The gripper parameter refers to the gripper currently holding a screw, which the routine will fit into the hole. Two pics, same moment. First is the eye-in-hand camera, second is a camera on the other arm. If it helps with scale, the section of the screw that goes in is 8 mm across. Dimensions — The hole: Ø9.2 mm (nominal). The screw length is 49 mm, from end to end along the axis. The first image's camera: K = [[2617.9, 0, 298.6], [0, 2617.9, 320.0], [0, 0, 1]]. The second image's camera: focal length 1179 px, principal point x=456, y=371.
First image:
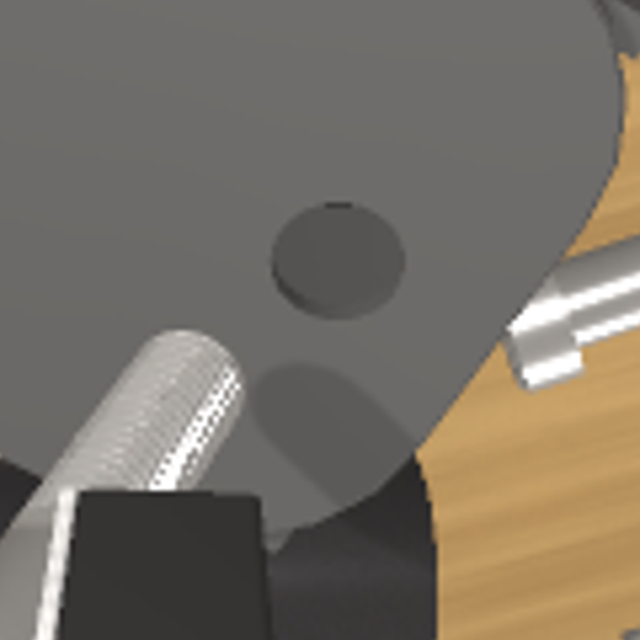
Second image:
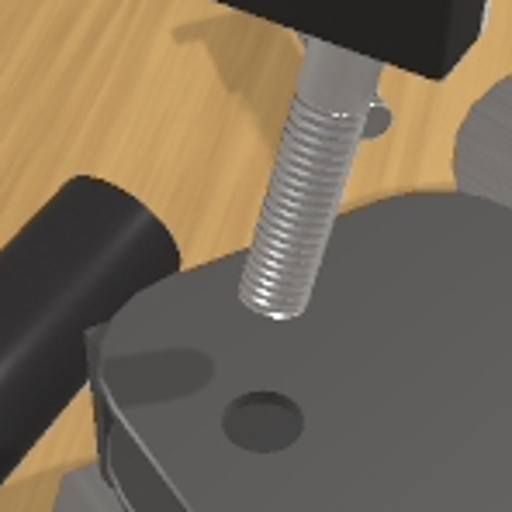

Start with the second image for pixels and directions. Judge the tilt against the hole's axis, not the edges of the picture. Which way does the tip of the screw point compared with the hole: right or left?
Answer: Left
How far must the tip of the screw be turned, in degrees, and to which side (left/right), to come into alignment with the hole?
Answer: 11 degrees, right
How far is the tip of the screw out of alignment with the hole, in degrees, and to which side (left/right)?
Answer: 11 degrees, left
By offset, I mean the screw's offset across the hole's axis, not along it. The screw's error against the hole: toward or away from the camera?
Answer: Away
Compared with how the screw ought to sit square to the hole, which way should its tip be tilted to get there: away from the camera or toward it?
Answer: Away from the camera
